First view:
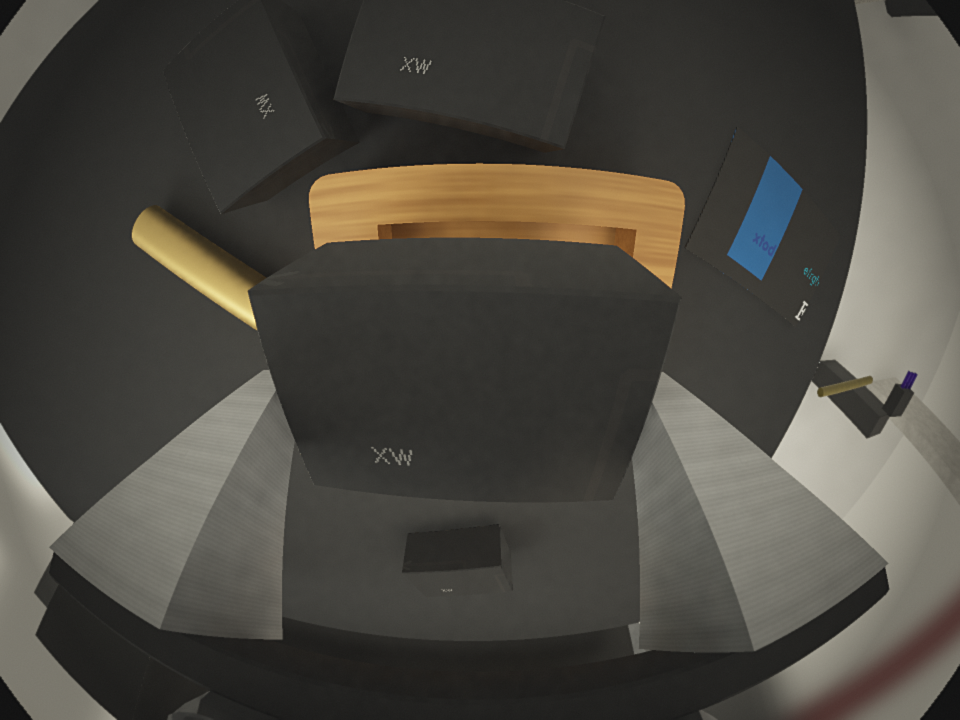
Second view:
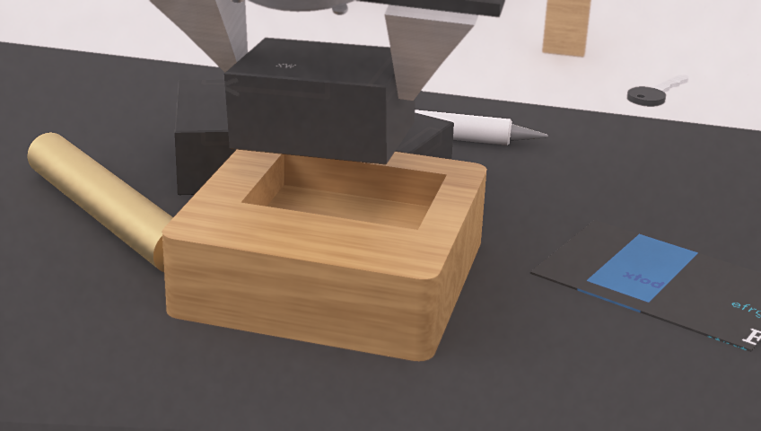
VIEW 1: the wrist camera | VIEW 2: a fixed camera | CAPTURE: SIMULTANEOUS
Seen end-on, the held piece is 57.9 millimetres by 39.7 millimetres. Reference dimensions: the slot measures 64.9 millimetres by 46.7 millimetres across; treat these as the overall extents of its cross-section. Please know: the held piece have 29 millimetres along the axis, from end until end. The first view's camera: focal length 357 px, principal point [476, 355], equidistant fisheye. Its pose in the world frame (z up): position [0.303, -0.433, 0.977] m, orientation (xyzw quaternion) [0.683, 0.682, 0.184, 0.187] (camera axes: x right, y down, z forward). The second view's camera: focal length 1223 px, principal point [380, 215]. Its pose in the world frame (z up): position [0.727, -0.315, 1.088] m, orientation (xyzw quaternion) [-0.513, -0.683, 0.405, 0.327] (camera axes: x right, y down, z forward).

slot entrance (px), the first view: [508, 310]
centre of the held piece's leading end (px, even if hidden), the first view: [468, 329]
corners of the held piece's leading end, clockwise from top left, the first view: [331, 244], [612, 247], [585, 404], [357, 396]
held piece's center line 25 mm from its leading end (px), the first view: [457, 402]
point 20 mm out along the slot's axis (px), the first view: [515, 347]
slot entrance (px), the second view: [346, 188]
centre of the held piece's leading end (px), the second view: [324, 136]
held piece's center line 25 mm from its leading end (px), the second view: [322, 70]
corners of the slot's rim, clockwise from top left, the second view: [283, 151], [446, 174], [418, 229], [240, 202]
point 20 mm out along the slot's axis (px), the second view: [347, 138]
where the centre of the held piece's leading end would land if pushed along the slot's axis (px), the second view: [323, 180]
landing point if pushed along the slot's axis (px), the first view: [470, 299]
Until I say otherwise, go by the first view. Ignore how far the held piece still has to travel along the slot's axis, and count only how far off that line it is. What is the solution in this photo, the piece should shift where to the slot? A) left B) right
B
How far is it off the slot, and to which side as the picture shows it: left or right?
9.6 mm to the left
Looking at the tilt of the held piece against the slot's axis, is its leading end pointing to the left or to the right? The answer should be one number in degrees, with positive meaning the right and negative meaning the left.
2.6
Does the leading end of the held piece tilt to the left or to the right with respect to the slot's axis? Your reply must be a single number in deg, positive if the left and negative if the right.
-2.6
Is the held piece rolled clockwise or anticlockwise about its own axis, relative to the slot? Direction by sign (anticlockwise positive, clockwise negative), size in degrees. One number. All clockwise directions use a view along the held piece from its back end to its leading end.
-0.4
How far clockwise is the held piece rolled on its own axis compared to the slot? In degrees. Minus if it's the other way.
0.4
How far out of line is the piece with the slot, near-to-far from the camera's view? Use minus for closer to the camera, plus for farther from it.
-4.0 mm
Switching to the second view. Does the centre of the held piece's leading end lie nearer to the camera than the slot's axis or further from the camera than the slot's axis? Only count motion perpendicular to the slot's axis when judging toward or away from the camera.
further
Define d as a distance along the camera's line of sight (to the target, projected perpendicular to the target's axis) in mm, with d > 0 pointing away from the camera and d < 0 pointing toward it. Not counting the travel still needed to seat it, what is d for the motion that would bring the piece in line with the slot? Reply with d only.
-5.9
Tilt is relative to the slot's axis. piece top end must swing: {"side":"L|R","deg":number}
{"side":"R","deg":2.5}
